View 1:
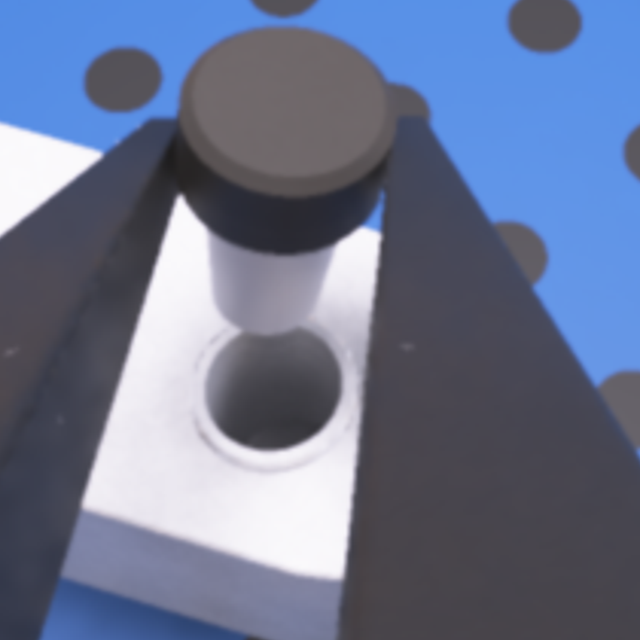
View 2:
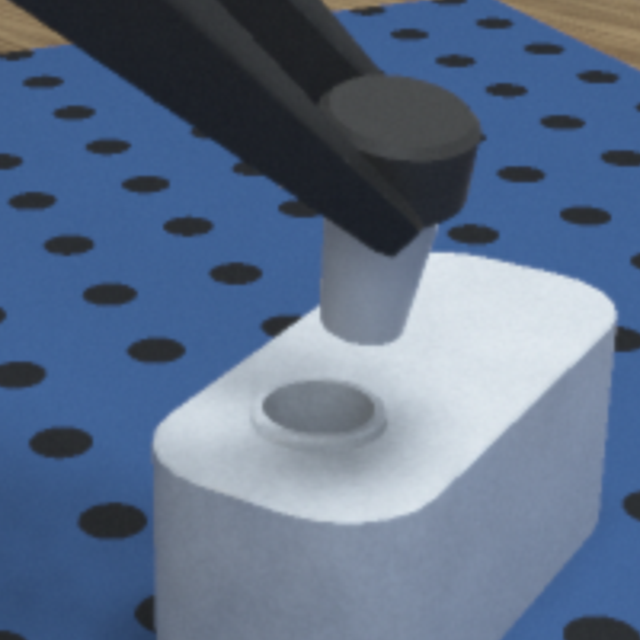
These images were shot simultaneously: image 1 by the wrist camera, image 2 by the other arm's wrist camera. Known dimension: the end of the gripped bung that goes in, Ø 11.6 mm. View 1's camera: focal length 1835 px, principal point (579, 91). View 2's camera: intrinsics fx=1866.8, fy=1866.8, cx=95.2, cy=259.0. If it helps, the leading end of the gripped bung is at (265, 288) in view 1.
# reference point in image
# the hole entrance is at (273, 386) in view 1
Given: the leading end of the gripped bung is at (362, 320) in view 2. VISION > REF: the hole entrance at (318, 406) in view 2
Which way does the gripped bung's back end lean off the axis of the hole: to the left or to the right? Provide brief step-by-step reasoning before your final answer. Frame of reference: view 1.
Lower end at (265, 288)
20 mm back along its center line: (283, 146)
If it were straight, that would be at (242, 178)
The difference has a component of 47.8 px to the right
At about 13.32 px/mm, that's 47.8 / 13.32 = 3.6 mm
Its back end leans asin(3.6 / 20) = 10° that way, so its lower end points to the left
So: right

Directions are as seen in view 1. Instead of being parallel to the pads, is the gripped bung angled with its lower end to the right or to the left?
left

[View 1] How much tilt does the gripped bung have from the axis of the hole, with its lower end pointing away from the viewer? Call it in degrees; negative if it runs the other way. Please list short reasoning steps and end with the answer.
Lower end at (265, 288)
20 mm back along its center line: (283, 146)
If it were straight, that would be at (242, 178)
The difference has a component of 25.0 px away from the viewer
At about 11.49 px/mm, that's 25.0 / 11.49 = 2.2 mm
Its back end leans asin(2.2 / 20) = 6° that way, so its lower end points toward the viewer
So: -6

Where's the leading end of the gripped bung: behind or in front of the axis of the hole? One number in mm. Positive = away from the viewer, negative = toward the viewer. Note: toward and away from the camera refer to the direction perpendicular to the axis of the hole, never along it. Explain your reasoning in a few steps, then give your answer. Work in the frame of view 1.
View 1: lower end at (265, 288), hole at (273, 386)
View 2: lower end at (362, 320), hole at (318, 406)
Let g be the gap along the axis, d the offset away from view 1's camera, and s the offset to the right in view 1
s ≈ 1.1 mm
In view 1 it looks 8.2 mm out along the axis: 0.38 g + 0.93 d - 0.01 s = 8.2
In view 2 it looks 9.4 mm out along the axis: 0.88 g + 0.03 d - 0.47 s = 9.4
Solving: g = 11.1 mm, d = 4.3 mm
So: 4.3

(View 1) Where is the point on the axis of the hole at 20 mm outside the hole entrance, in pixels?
(252, 293)

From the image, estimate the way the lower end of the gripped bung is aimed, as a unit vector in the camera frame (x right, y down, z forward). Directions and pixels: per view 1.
[-0.20, 0.62, 0.75]

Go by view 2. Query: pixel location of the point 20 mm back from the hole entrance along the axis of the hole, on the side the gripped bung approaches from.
(321, 239)

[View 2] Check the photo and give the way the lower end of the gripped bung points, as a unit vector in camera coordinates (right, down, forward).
[-0.07, 0.82, 0.56]

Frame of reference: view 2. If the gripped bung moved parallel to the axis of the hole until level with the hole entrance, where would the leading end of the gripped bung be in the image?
(359, 411)

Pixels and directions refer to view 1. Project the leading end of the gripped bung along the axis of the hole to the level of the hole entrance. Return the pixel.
(275, 339)

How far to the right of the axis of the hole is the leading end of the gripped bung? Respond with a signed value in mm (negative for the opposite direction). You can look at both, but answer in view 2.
4.4

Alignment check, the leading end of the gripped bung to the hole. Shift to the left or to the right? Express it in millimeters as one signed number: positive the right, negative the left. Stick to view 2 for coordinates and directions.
-4.4
